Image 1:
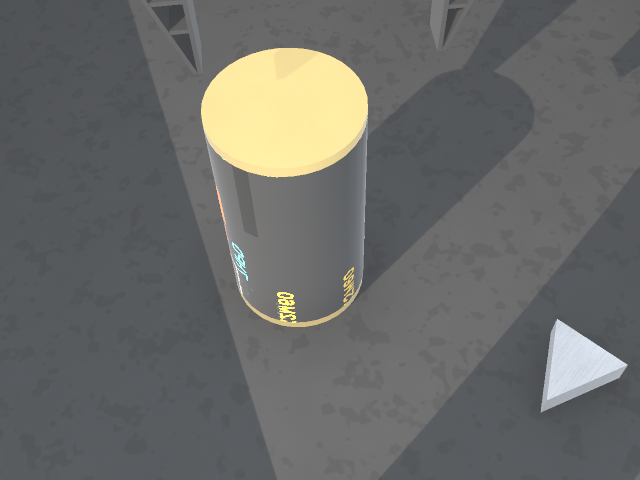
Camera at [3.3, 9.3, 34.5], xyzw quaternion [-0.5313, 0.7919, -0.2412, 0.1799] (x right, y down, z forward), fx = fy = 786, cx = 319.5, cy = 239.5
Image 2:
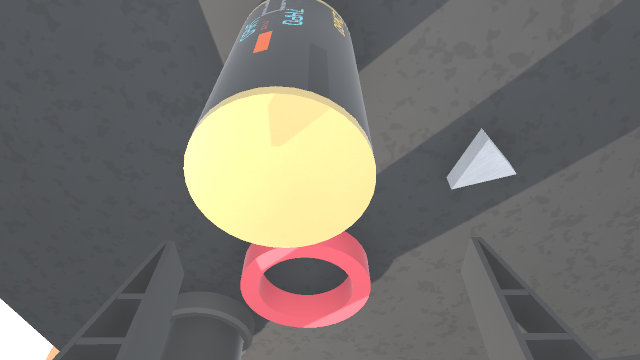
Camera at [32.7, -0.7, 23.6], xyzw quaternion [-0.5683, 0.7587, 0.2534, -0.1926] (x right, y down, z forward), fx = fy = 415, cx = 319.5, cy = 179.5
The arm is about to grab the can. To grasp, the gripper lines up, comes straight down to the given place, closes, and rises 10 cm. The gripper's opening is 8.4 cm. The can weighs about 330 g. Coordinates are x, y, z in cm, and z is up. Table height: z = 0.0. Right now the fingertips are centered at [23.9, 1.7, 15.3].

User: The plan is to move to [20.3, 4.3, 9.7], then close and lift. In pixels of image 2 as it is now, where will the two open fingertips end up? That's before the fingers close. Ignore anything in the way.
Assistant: [198, 228] and [380, 226]

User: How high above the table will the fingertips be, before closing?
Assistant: 9.7 cm

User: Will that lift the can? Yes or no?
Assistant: No

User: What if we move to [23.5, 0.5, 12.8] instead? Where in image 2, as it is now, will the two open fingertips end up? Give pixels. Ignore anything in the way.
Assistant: [235, 205] and [480, 202]

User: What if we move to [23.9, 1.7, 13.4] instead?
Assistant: [194, 215] and [449, 213]
